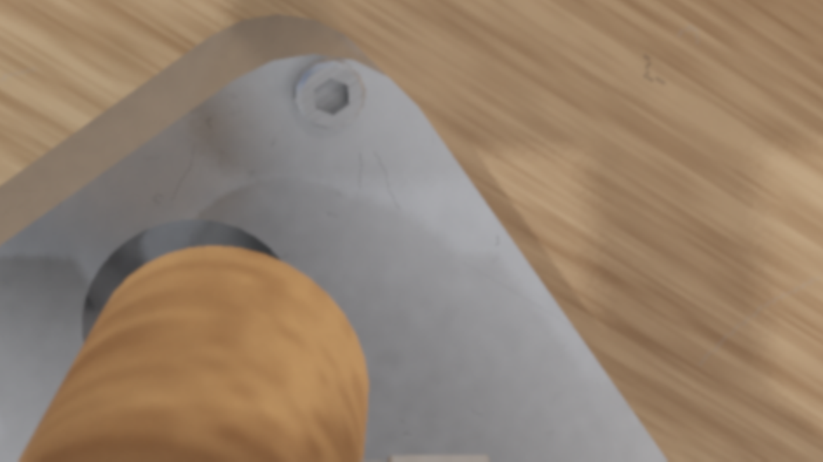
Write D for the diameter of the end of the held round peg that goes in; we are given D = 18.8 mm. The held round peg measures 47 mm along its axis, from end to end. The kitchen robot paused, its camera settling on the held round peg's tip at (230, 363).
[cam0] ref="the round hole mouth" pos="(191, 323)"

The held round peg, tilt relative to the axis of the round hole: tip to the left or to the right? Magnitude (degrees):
15.9° right

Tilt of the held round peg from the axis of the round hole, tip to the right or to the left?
right
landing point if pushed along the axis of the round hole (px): (193, 240)
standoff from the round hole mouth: 22.4 mm

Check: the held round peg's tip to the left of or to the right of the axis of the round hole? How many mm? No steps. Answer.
2.1 mm right

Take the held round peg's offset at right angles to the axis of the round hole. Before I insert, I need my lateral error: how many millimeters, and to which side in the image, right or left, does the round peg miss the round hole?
2.1 mm, right
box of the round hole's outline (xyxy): [81, 219, 300, 424]
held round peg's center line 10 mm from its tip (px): (206, 440)

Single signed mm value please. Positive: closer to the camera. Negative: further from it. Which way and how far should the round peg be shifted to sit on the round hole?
-7.4

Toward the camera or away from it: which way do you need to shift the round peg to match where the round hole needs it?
Away
